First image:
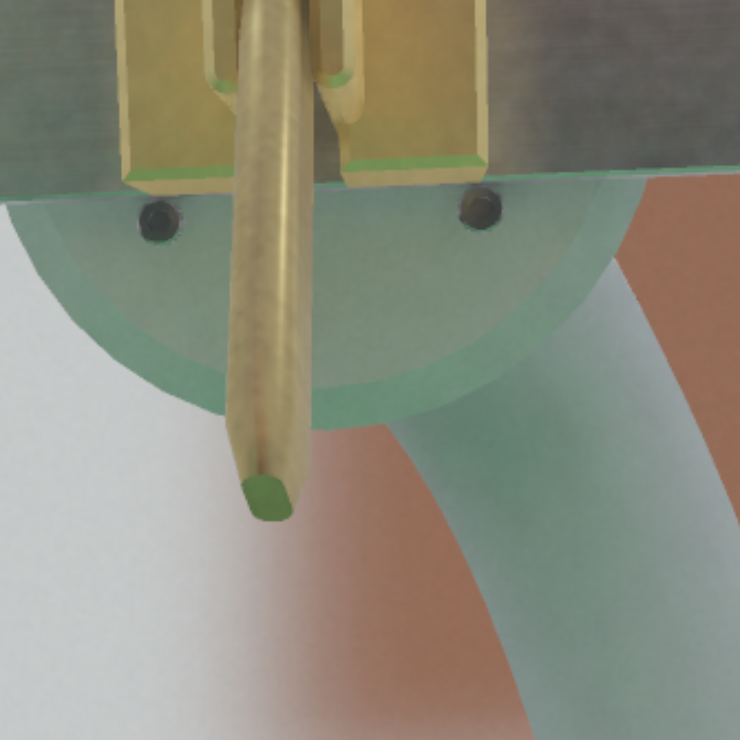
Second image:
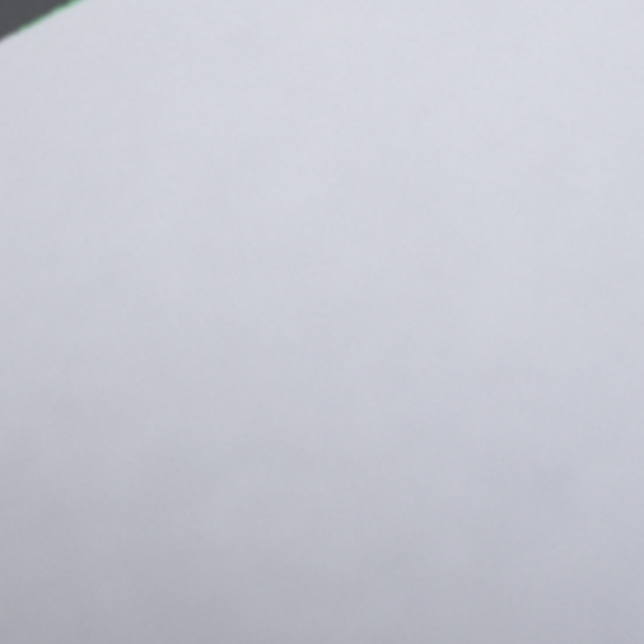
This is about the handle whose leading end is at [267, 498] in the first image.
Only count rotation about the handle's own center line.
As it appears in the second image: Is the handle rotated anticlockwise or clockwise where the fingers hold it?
Clockwise
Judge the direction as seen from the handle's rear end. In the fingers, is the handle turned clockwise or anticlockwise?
Clockwise
